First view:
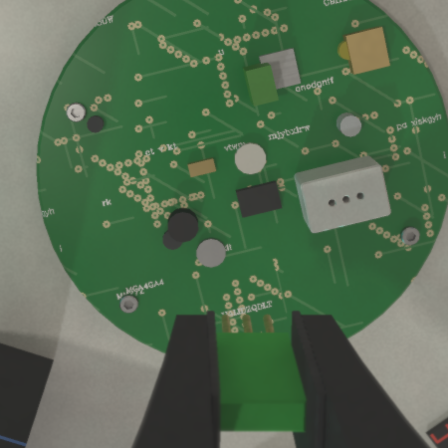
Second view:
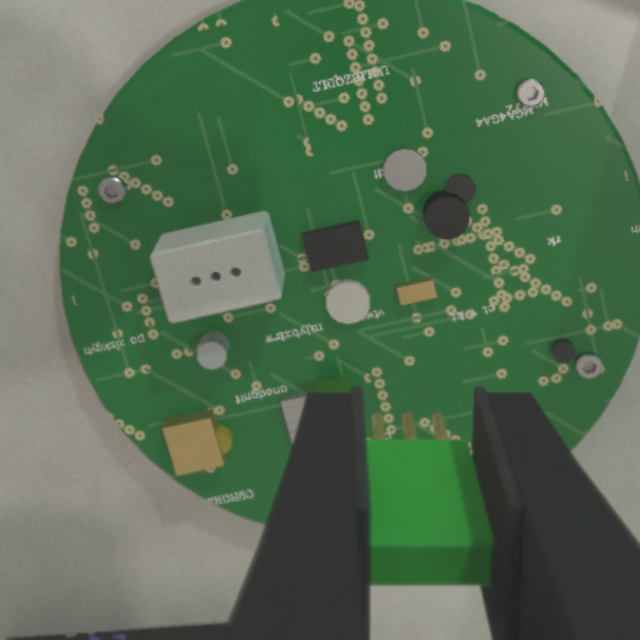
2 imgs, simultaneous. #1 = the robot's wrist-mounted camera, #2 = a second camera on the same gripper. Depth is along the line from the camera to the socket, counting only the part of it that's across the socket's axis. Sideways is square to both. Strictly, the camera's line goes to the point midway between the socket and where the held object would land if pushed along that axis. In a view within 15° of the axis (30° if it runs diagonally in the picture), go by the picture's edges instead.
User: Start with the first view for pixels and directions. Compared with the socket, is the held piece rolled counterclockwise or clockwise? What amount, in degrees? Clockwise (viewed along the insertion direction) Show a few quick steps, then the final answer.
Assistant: Across its leading end, its midline runs from (221, 318) to (270, 318)
Matched to the socket, that would run from (222, 323) to (270, 312)
So it's rolled about 14° clockwise
Answer: 14° clockwise

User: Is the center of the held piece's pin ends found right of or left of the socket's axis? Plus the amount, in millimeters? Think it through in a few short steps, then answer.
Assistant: Leading end at (246, 318), socket at (346, 199)
Gap along the axis ≈ 54.3 mm
Pushed straight in, it lands at (224, 218)
Its miss has a component of 117.1 px left
Scale that way ≈ 4.15 px/mm
Offset = 117.1 / 4.15 = 28.2 mm
Answer: 28.2 mm left

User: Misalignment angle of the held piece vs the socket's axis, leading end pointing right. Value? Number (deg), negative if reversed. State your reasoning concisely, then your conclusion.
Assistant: Leading end at (246, 318)
20 mm back along its center line: (256, 384)
If it were straight, that would be at (259, 381)
The difference has a component of 4.0 px left
At about 7.04 px/mm, that's 4.0 / 7.04 = 0.6 mm
Its tail end leans asin(0.6 / 20) = 2° that way, so its leading end points right
Answer: 2

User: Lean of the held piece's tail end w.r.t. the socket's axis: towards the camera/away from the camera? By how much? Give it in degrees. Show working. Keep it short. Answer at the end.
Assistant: If it were straight, the held piece would be seen about 26° from end-on
It's seen about 27° from end-on
Its tail end leans 27 - 26 = 1° away from the camera, so its leading end points towards the camera
Answer: 1° away
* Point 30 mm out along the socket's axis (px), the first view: (380, 242)
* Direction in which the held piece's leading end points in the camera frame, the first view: [0.00, -0.18, 0.98]
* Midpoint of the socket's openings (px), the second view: (215, 277)
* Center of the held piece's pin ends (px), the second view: (407, 417)
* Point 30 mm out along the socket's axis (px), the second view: (189, 357)
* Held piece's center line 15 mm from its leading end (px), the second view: (418, 488)
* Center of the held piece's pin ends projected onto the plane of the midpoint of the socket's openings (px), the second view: (390, 253)

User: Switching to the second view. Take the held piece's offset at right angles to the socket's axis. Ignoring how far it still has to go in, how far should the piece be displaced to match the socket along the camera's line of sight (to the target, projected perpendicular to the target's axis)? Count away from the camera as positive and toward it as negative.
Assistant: +7.8 mm
